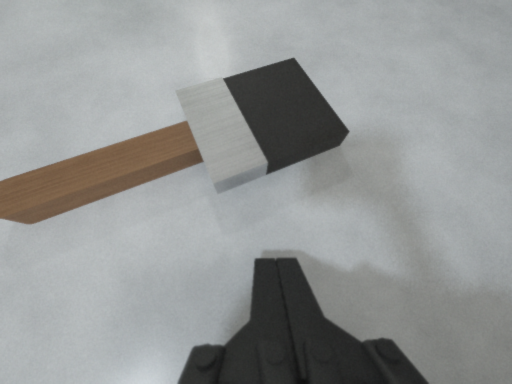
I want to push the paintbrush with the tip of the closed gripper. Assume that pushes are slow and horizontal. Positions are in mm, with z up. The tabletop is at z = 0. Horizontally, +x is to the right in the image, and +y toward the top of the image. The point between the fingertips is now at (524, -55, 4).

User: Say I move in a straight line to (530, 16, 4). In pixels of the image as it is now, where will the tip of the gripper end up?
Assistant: (282, 128)

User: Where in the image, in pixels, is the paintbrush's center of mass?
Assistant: (213, 135)

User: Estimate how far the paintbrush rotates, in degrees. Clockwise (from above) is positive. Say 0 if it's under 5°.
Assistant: -18

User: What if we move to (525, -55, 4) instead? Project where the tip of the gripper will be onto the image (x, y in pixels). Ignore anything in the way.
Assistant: (277, 269)

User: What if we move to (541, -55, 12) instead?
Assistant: (321, 269)

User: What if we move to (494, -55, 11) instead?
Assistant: (197, 269)

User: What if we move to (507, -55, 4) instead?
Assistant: (234, 269)
